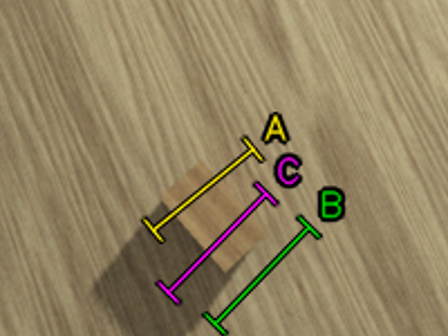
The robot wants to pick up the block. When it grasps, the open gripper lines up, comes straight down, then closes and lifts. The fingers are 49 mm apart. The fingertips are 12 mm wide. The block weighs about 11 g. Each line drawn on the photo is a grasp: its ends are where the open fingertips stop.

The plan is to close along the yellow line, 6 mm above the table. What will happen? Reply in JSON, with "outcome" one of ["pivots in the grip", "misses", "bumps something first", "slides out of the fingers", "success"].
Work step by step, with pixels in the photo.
Open fingertips: [153, 230] and [253, 149]
Way in: clear.
The fingers overlap it by 20 mm from their tips.
Width at the pads: 20 mm
Once gripped, the pads press on it head-on.
Weight: about 11 g
Center of mass: [212, 215], 10 mm horizontally from the middle of where it's gripped
The pads can hold that.
Answer: {"outcome": "success"}
